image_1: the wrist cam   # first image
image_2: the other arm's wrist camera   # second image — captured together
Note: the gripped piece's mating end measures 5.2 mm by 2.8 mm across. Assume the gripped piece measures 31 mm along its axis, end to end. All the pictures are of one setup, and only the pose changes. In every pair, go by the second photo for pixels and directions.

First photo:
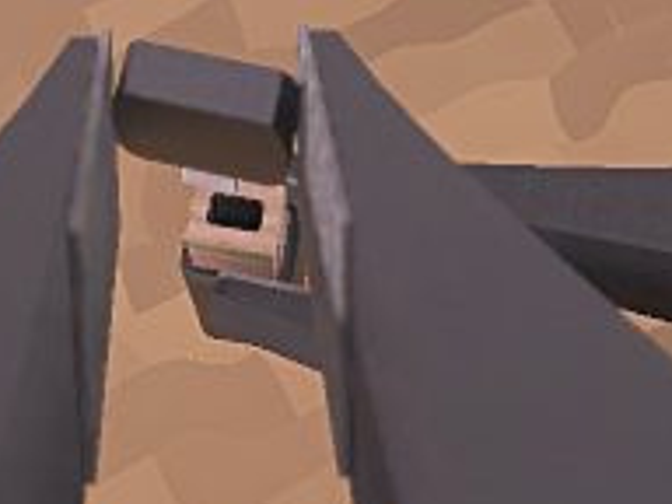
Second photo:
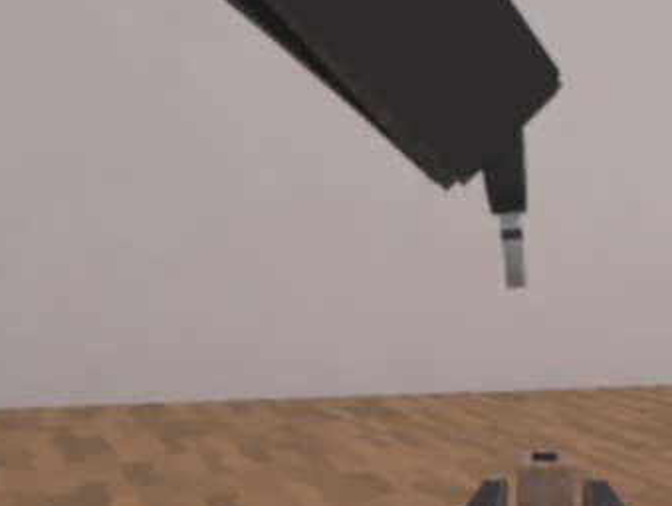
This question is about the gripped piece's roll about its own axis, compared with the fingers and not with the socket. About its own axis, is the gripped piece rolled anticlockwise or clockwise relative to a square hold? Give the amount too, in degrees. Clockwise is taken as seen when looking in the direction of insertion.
14° clockwise

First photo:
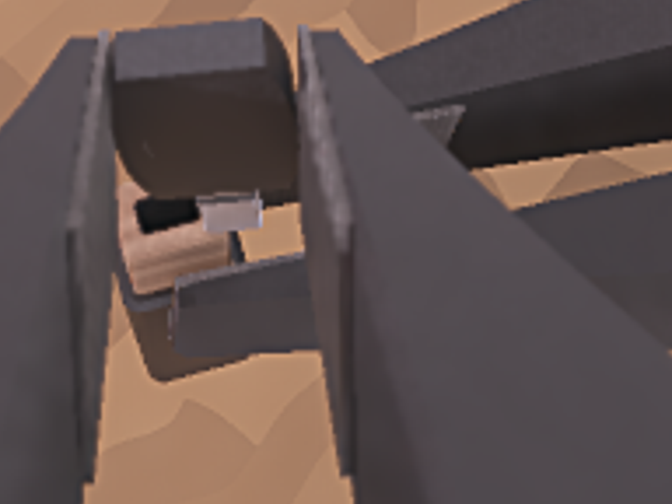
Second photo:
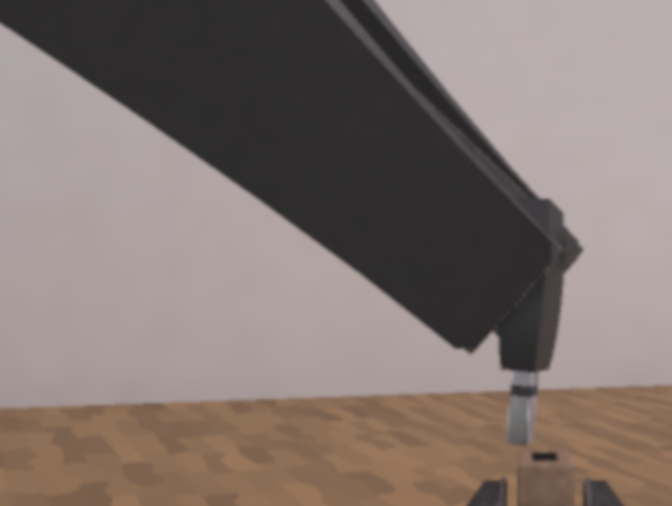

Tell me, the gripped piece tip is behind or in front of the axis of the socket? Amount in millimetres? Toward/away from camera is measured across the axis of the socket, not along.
5.7 mm in front

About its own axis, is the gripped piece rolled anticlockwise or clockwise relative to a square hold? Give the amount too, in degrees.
1° anticlockwise

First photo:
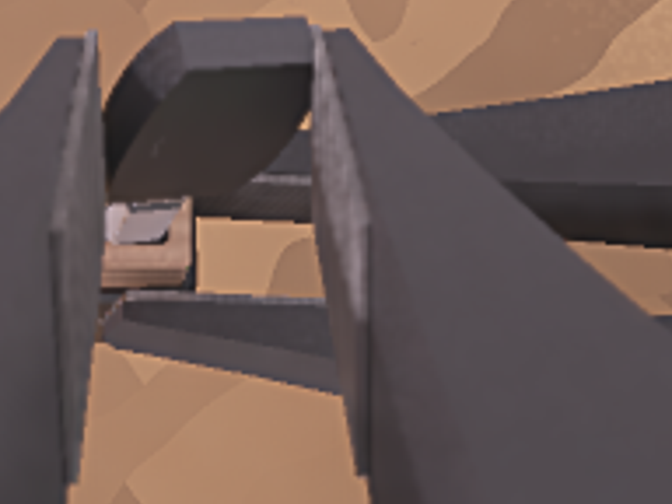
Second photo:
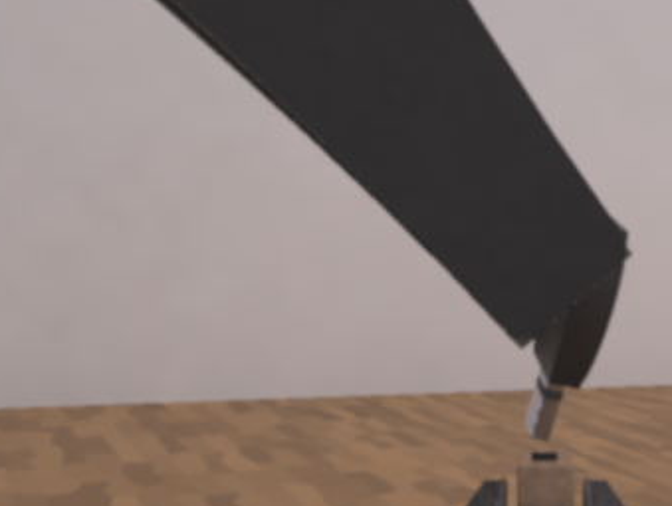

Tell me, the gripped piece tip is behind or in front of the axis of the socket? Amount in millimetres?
0.6 mm behind

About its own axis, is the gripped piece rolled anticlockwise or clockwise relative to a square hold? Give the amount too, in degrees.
15° anticlockwise

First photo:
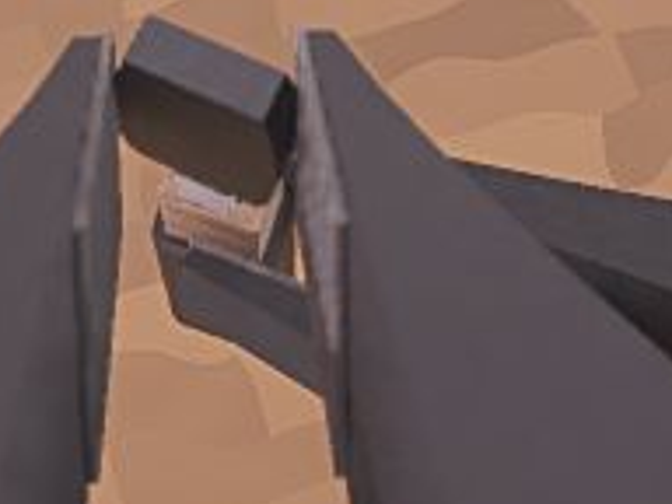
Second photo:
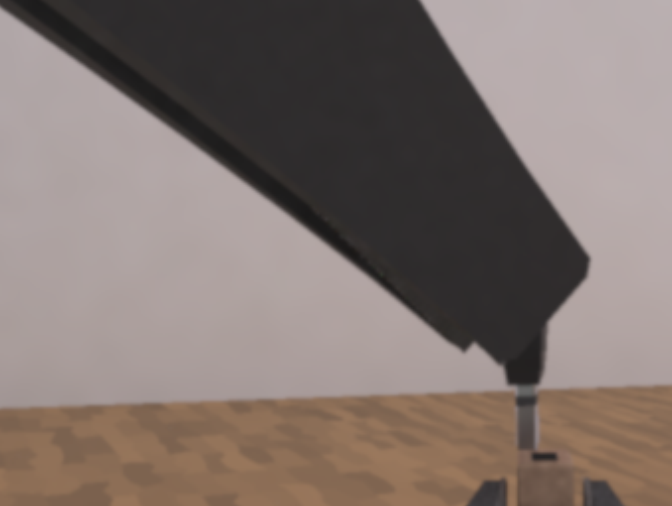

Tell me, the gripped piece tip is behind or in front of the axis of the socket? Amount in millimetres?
0.2 mm behind

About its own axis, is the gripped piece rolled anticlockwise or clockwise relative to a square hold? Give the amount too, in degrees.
27° clockwise

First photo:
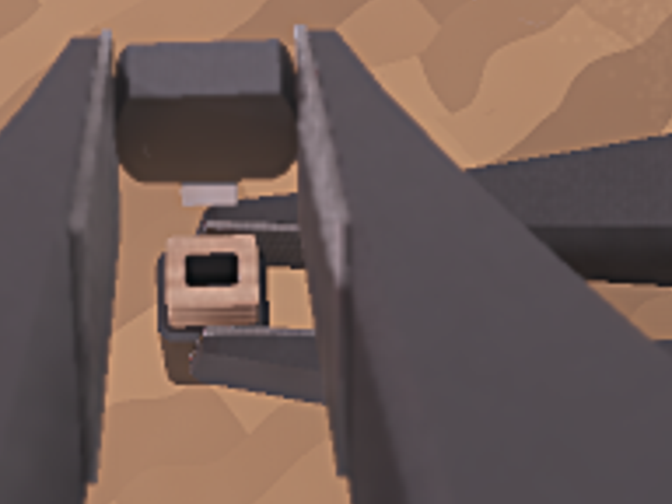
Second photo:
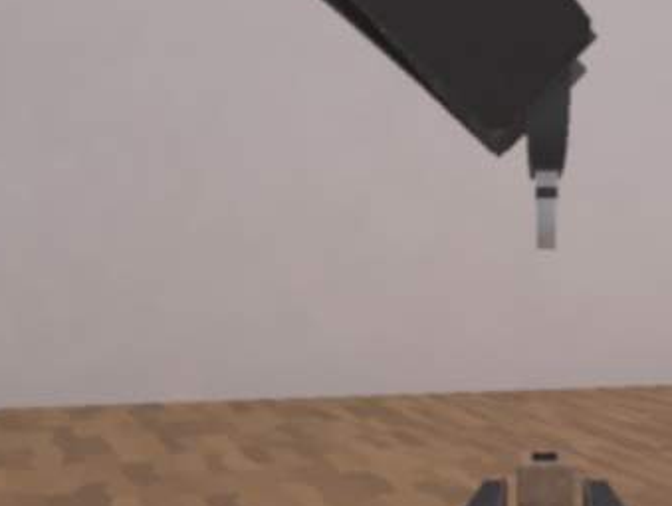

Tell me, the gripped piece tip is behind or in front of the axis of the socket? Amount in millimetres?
0.0 mm

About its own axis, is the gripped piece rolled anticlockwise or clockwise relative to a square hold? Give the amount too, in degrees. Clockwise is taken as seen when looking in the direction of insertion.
0°

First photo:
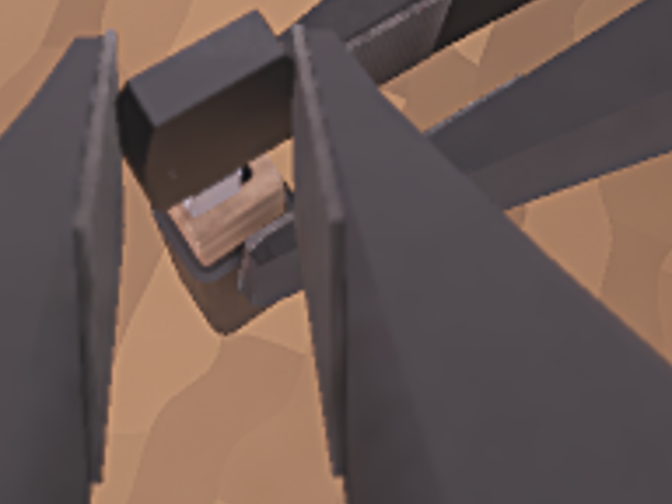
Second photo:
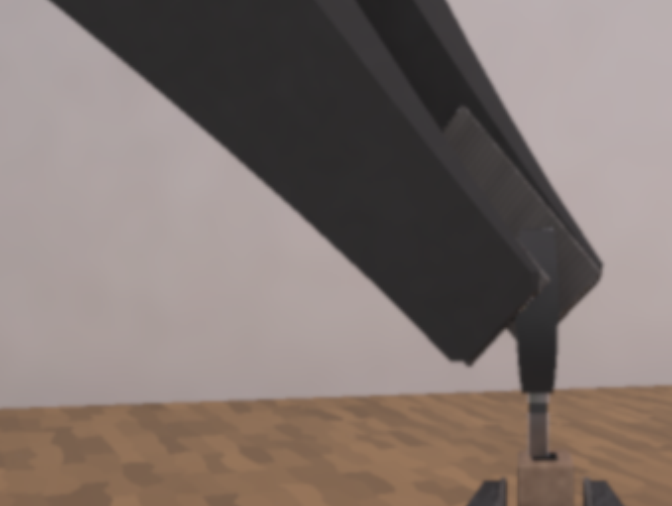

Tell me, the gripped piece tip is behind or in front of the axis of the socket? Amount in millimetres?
1.5 mm behind

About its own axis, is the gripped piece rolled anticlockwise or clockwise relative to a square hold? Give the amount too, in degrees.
29° anticlockwise
